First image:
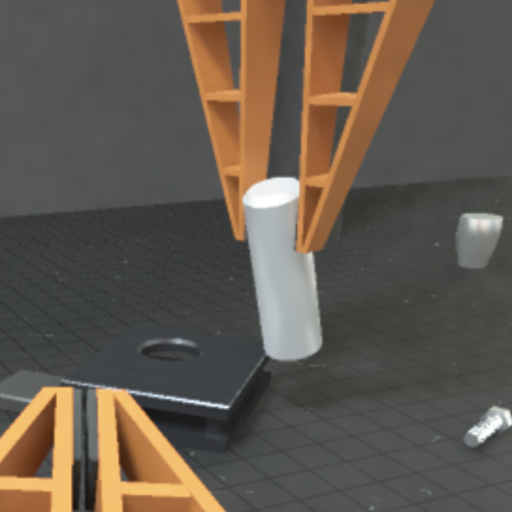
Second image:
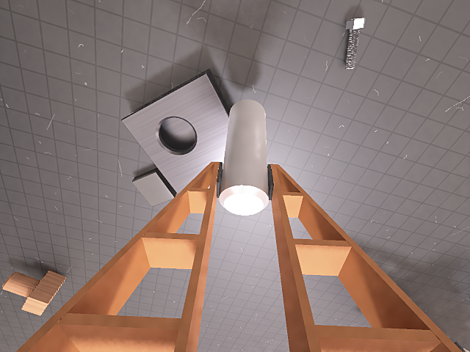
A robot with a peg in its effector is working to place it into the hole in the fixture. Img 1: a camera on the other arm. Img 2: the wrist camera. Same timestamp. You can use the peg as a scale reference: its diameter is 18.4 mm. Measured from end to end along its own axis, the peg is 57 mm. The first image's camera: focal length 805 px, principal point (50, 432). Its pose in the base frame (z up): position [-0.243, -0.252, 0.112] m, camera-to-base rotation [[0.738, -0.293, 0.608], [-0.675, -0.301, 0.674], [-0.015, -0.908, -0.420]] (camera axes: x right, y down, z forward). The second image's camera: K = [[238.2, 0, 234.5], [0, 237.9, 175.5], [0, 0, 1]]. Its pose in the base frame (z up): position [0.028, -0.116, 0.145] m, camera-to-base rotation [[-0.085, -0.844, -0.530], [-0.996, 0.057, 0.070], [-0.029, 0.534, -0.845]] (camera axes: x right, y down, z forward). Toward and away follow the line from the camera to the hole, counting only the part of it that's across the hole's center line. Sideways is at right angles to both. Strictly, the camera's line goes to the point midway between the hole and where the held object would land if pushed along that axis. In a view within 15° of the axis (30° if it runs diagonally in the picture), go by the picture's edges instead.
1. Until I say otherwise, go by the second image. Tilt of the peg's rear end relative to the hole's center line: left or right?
right

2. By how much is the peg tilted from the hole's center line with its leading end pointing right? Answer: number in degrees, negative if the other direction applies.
-4

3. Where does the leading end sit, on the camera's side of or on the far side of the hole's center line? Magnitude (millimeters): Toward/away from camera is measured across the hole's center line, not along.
29.8 mm to the camera's side

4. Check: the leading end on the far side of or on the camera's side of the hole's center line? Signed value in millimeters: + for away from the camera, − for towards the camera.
-29.8

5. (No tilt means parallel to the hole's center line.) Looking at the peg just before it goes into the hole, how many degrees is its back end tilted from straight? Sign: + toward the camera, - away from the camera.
-17°

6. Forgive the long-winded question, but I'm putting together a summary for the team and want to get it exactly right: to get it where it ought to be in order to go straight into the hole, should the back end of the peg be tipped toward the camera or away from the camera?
Toward

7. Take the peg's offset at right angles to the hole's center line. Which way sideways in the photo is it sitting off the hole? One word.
right

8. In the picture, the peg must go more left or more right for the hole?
More left
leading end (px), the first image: (293, 350)
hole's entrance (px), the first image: (170, 349)
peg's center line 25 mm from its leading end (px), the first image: (285, 283)
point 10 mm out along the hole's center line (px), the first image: (171, 322)
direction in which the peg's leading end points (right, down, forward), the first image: [0.27, 0.79, 0.54]
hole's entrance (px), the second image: (176, 136)
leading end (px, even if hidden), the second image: (247, 113)
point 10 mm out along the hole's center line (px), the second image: (172, 143)
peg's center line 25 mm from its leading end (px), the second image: (246, 145)
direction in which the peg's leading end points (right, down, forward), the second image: [0.06, -0.76, 0.64]
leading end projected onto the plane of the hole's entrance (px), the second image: (247, 109)
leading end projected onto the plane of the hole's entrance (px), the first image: (291, 369)
